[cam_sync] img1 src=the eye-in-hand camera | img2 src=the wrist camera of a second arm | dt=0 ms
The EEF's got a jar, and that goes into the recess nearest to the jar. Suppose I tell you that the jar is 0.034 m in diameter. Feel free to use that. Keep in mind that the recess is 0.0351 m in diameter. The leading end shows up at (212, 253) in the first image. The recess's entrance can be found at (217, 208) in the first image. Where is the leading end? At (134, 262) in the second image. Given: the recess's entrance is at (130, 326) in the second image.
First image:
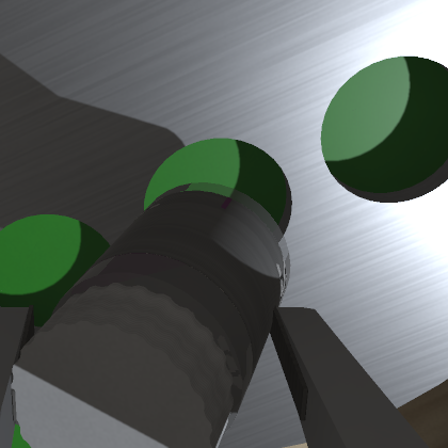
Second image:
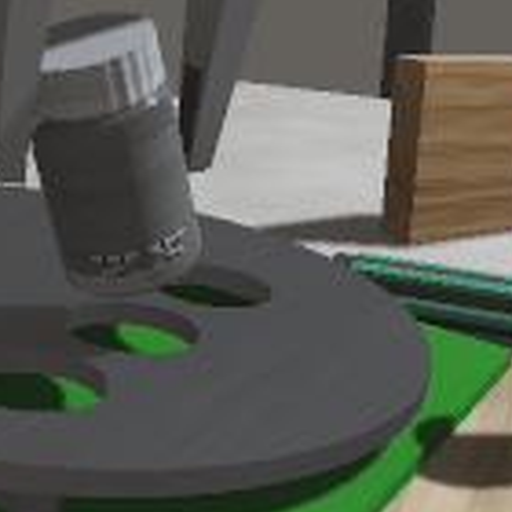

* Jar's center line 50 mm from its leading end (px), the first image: (128, 385)
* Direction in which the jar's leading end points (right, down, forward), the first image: [0.37, -0.30, 0.88]
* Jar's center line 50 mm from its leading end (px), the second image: (91, 76)
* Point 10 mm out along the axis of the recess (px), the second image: (135, 288)
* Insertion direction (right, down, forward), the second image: [-0.17, 0.91, 0.39]
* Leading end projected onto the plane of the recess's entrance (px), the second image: (125, 331)
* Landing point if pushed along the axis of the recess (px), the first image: (203, 219)
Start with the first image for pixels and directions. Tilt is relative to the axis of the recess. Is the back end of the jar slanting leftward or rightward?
It slants leftward.
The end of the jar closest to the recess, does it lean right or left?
It leans right.
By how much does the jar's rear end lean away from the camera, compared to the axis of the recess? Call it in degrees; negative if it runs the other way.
-7
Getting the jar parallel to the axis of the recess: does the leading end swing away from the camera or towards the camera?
Towards
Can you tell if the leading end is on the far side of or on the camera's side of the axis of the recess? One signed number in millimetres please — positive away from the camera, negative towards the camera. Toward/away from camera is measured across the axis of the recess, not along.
1.7
